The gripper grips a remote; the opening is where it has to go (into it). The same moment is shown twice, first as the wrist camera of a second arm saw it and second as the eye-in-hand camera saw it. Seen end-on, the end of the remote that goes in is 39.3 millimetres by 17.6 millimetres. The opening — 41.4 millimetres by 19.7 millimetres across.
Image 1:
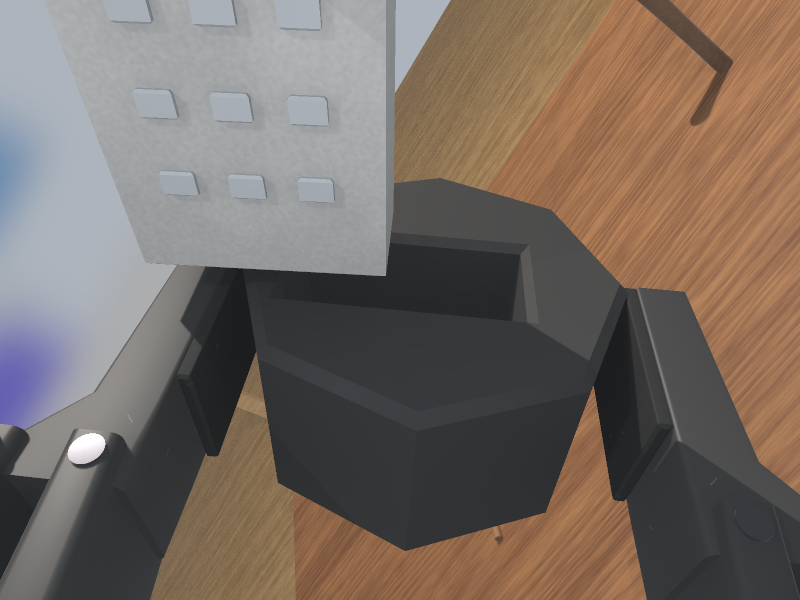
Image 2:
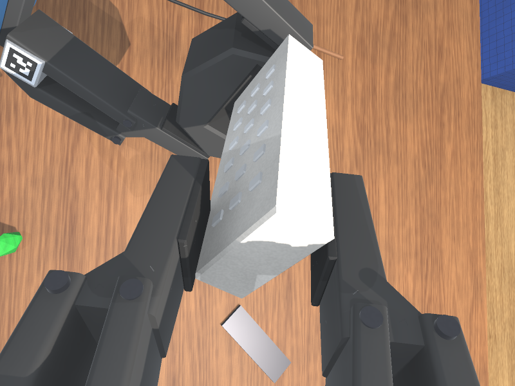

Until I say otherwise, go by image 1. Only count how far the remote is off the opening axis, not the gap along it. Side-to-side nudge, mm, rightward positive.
22.9 mm
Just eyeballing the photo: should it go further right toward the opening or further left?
It should go further right.
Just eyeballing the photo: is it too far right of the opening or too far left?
It's too far left.
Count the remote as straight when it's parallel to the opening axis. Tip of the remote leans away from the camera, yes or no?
Yes
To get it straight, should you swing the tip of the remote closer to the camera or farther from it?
closer
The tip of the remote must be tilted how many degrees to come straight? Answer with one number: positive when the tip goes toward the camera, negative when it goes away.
+5°
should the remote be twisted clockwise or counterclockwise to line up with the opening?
clockwise
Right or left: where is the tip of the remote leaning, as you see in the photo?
right
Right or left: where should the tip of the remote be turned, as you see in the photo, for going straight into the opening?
left
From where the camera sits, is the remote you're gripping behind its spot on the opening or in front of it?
Behind
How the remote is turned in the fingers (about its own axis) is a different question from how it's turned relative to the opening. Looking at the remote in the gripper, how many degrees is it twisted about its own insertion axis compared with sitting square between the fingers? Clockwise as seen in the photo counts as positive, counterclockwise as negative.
32°
